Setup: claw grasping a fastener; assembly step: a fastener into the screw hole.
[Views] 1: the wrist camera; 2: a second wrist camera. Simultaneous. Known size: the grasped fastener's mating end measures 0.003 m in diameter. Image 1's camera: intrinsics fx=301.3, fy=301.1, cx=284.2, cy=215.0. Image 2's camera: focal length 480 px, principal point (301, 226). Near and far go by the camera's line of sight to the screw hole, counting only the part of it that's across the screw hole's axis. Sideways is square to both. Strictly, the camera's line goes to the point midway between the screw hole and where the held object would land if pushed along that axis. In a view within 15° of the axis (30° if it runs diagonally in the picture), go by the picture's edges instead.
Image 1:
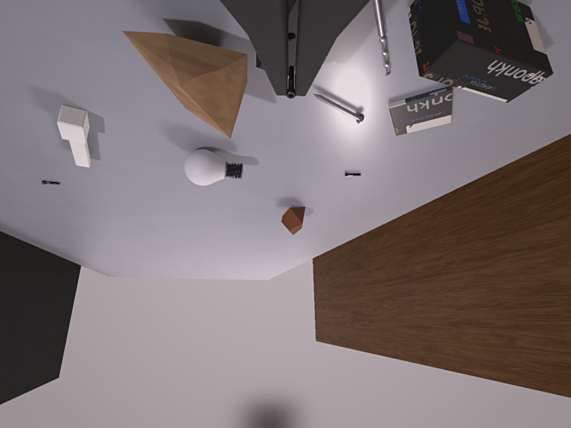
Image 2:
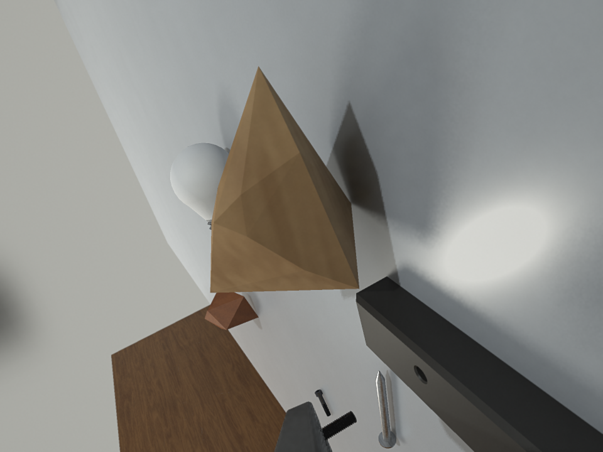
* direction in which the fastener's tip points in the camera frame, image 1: [0.03, -0.95, 0.32]
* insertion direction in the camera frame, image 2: [0.86, -0.42, 0.30]
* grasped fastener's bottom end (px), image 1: (291, 67)
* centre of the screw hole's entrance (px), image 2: (420, 374)
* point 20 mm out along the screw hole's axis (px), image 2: (354, 417)
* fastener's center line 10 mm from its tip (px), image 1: (291, 83)
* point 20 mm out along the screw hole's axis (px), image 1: (291, 66)
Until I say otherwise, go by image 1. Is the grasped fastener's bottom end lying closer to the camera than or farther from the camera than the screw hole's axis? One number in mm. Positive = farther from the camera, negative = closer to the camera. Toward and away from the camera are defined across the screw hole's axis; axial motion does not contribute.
1
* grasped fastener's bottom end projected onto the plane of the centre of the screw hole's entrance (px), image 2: (419, 374)
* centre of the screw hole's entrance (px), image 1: (291, 36)
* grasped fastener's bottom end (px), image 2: (353, 416)
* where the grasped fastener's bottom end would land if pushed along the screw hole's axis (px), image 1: (291, 37)
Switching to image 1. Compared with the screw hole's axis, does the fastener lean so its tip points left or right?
right
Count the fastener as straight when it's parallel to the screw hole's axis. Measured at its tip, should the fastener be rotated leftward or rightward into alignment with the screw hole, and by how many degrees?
Leftward, 2°
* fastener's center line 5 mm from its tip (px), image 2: (335, 427)
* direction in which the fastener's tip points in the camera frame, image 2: [0.87, -0.38, 0.31]
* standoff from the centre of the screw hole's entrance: 20 mm
